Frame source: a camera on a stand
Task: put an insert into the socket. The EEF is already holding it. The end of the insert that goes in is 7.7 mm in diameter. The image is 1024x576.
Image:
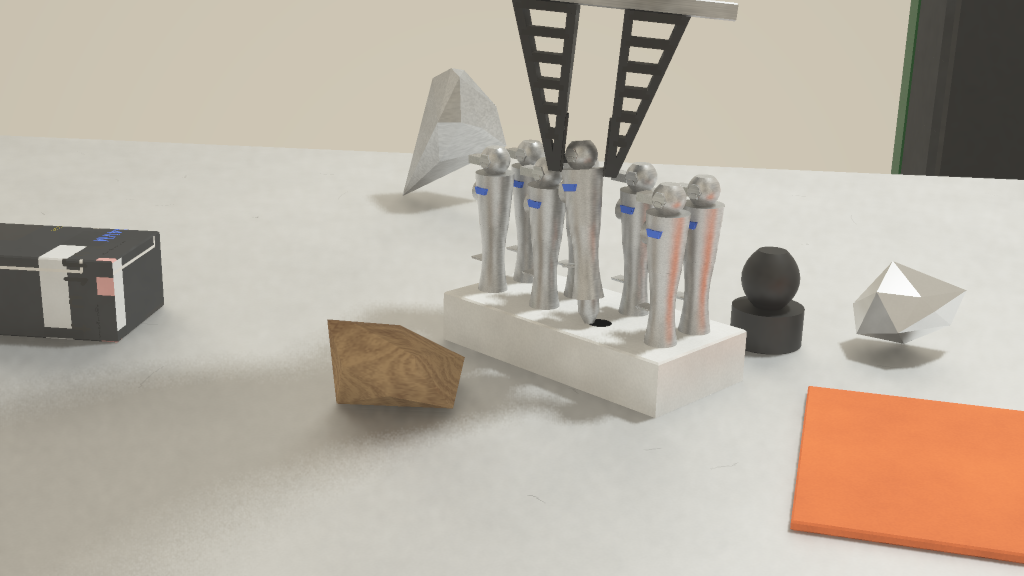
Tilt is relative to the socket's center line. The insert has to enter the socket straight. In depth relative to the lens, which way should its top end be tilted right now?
Toward the lens
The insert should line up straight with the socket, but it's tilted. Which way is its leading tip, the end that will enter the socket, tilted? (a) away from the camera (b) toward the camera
b
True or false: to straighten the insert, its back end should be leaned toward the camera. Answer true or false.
true
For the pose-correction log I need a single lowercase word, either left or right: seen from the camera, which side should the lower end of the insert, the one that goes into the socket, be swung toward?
left
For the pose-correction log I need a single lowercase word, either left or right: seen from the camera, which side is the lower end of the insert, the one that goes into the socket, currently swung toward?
right
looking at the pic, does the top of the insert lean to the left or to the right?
left
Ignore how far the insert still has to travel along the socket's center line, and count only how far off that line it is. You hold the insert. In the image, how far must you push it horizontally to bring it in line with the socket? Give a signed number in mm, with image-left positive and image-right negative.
-3.7 mm
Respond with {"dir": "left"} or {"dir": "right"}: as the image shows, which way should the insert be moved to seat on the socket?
{"dir": "right"}
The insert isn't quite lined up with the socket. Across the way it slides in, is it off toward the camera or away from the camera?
toward
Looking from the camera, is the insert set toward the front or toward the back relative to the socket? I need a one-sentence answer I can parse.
It is set toward the front.
